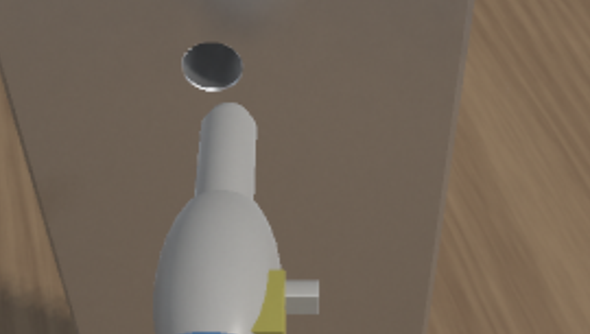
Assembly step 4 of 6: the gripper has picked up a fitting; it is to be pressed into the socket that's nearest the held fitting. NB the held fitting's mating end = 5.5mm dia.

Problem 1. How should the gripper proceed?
Move the fitting 2.2 mm left and 0.7 mm farther from the camera. Then guide it straight in.

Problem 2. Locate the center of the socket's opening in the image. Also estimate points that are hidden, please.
(212, 67)

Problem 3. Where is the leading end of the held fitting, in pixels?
(229, 117)

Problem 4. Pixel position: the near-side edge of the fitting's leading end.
(230, 102)

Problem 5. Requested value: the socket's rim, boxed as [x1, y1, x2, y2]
[182, 43, 241, 89]

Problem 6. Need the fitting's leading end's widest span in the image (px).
39 px

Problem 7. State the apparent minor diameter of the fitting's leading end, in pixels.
29 px

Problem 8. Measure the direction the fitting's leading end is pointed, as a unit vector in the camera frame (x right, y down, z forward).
[0.05, -0.75, 0.66]

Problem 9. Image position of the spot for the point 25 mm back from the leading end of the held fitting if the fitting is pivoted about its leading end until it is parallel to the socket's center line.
(215, 321)
